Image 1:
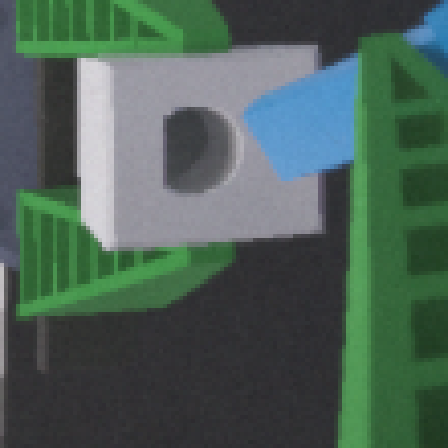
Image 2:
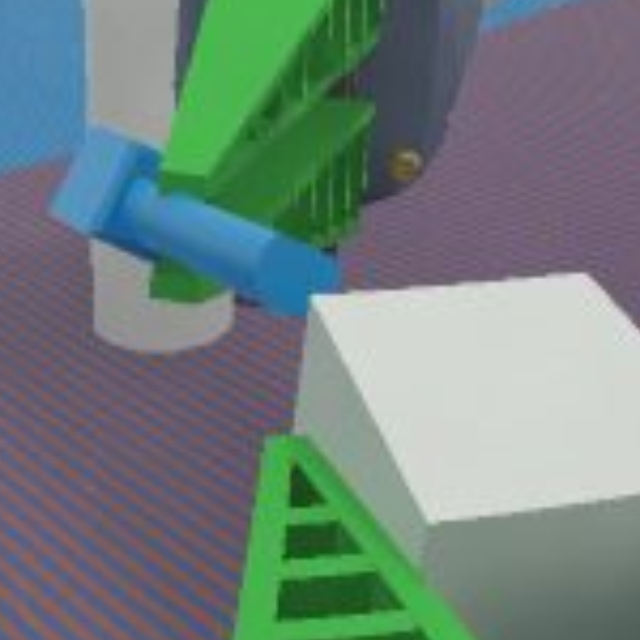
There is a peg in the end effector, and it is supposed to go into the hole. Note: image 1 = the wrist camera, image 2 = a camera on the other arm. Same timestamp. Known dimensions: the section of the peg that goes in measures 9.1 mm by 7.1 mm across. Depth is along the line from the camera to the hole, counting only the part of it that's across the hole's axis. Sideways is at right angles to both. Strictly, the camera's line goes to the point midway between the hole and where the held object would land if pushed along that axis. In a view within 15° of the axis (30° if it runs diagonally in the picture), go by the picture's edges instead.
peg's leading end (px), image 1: (282, 135)
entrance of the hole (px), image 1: (195, 150)
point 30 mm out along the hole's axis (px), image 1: (249, 173)
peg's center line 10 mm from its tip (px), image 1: (332, 117)
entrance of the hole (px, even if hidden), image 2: (429, 393)
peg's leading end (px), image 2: (298, 271)
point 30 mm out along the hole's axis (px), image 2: (336, 238)
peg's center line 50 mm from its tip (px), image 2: (127, 194)
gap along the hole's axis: 30 mm
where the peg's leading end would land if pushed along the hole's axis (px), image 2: (382, 432)
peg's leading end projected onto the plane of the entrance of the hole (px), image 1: (223, 119)
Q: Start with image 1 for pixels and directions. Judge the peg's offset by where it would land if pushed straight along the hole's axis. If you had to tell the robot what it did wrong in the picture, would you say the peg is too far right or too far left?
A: I'd say it's too far right.
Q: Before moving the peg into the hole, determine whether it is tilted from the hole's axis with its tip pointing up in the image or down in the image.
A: down
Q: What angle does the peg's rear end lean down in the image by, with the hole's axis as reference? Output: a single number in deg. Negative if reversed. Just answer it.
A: -11
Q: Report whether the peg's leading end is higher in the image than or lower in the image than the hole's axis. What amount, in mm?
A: higher, 3 mm
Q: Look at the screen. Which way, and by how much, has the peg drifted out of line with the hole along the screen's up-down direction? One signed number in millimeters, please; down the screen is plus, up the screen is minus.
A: -3 mm
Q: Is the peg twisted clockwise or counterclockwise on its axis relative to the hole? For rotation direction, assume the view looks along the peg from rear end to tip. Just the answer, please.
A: counterclockwise
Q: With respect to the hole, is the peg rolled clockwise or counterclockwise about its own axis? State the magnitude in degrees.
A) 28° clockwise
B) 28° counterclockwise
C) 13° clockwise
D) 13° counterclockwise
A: B
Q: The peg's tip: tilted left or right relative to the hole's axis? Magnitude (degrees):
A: left, 14°
